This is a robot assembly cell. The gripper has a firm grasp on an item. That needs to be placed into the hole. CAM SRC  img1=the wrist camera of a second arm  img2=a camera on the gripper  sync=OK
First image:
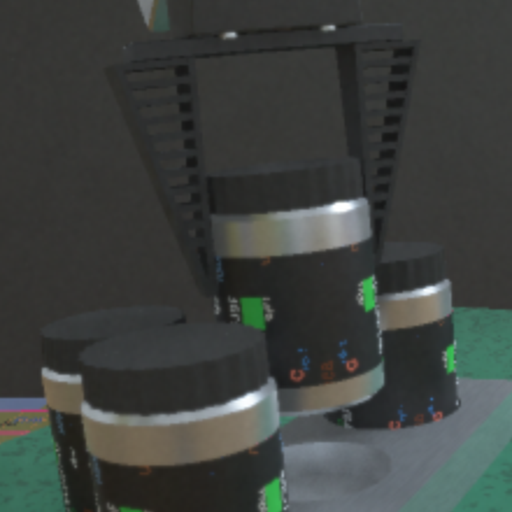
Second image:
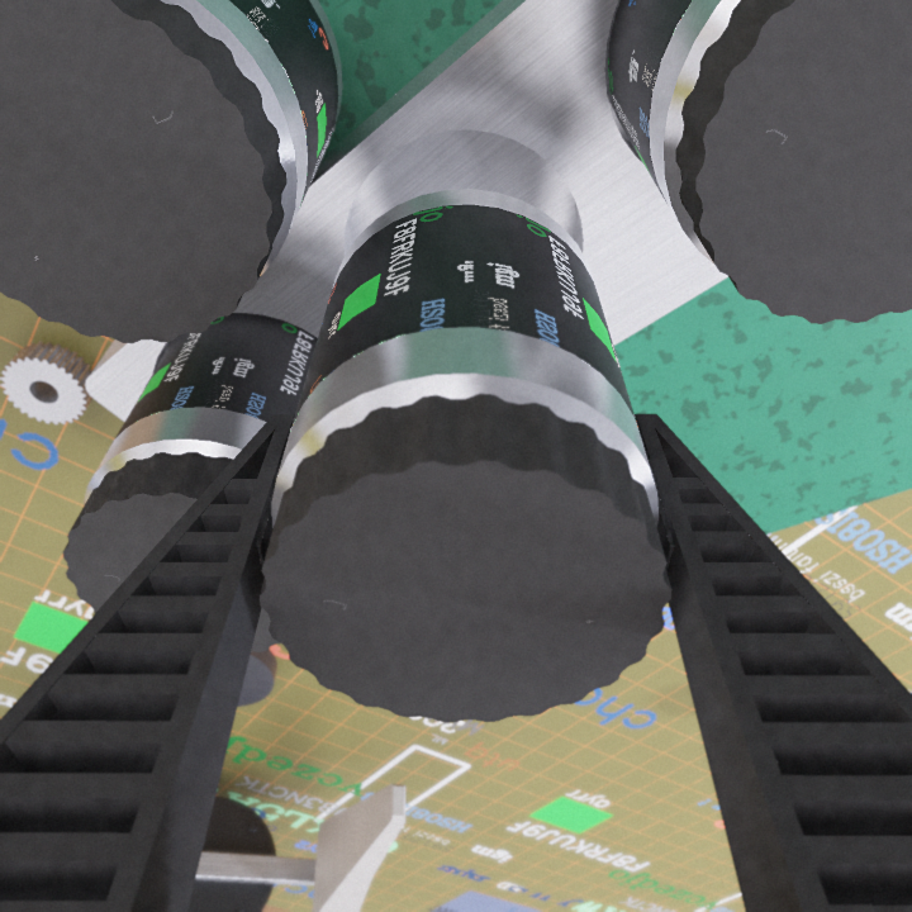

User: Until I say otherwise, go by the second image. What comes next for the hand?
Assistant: It's lined up and straight, so push it straight in.
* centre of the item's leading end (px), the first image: (304, 392)
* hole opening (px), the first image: (312, 469)
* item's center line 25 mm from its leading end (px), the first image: (297, 320)
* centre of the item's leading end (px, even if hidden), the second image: (464, 316)
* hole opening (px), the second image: (463, 255)
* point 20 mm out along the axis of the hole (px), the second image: (464, 295)
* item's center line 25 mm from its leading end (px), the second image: (464, 385)
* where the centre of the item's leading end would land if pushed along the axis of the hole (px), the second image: (463, 257)
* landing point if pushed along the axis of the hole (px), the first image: (312, 470)
